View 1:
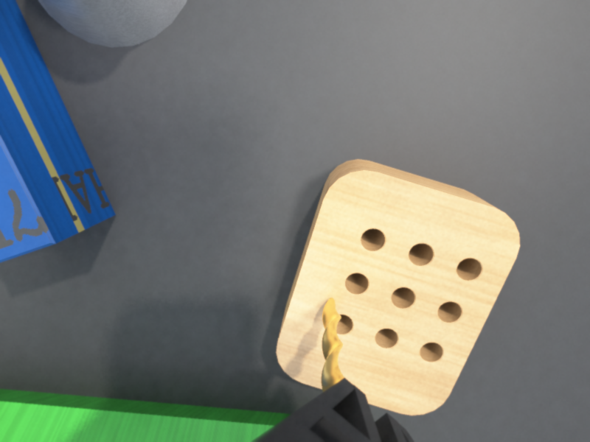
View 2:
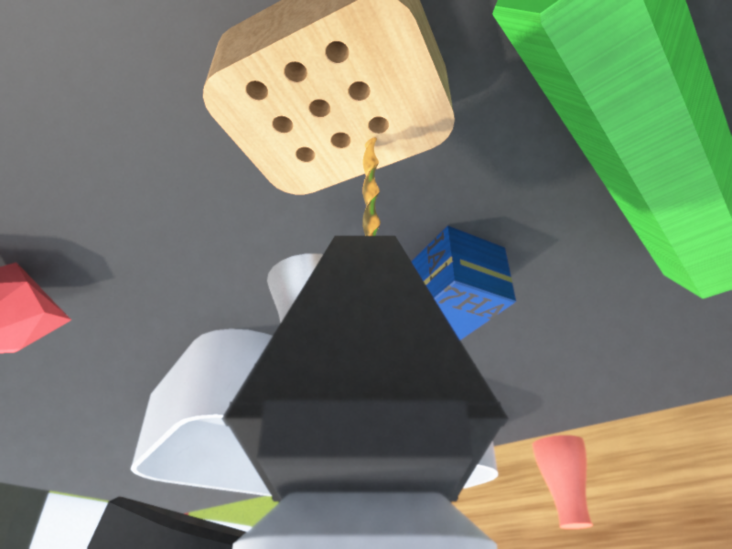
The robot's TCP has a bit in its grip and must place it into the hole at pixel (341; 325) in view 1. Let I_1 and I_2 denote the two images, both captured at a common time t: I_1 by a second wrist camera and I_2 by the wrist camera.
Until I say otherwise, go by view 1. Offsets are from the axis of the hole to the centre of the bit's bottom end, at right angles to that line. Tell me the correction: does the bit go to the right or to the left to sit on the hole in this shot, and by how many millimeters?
To the right, 2.3 millimeters

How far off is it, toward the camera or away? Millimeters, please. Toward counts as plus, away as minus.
+5.2 mm
